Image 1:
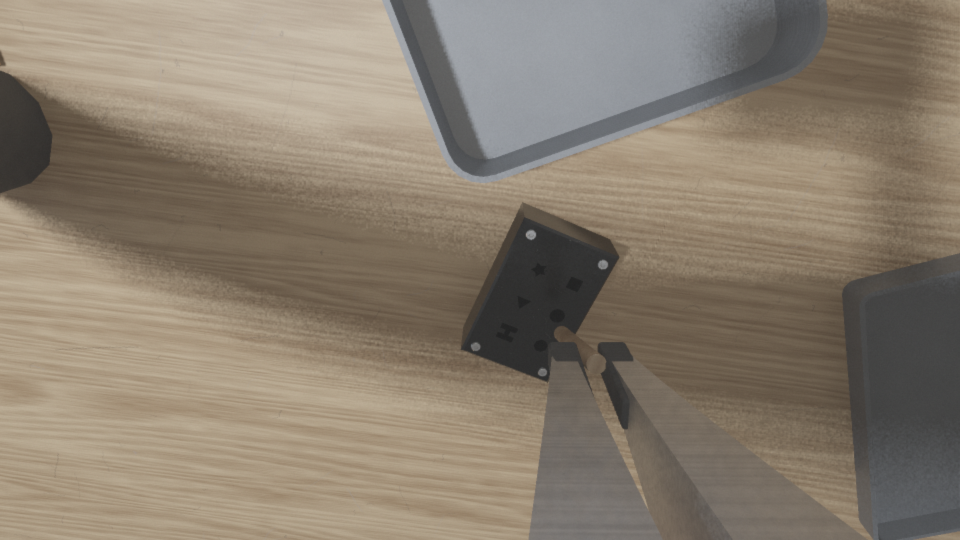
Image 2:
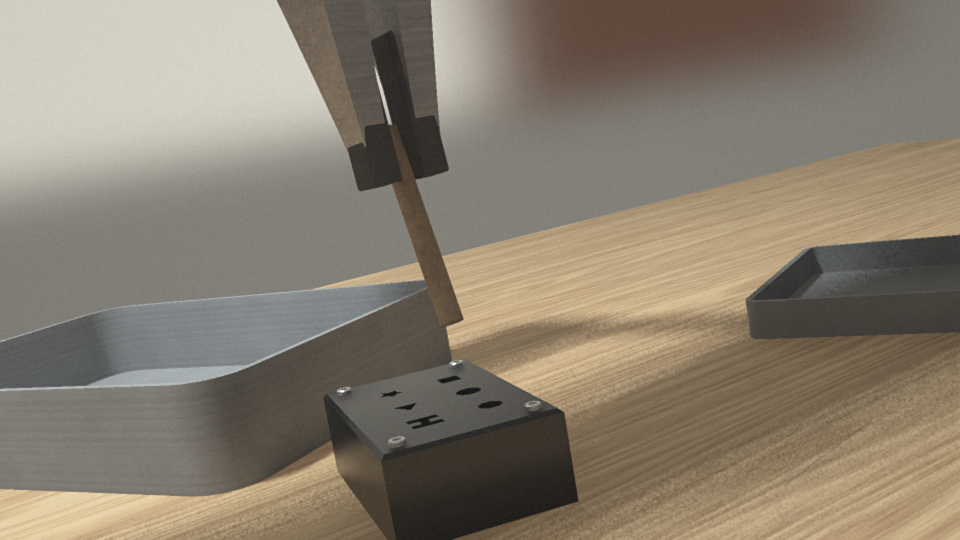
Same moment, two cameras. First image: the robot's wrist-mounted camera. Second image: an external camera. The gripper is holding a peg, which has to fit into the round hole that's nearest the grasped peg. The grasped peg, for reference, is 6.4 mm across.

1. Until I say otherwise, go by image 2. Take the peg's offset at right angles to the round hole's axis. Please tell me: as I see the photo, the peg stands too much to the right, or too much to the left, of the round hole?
Too much to the left
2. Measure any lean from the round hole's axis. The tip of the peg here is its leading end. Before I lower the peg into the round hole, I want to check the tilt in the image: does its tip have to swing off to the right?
No
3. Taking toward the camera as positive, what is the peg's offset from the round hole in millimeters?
-1 mm
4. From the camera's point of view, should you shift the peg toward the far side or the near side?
The near side
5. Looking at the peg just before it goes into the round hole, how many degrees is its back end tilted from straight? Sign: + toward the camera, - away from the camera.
-19°
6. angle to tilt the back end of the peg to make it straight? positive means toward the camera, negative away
+19°
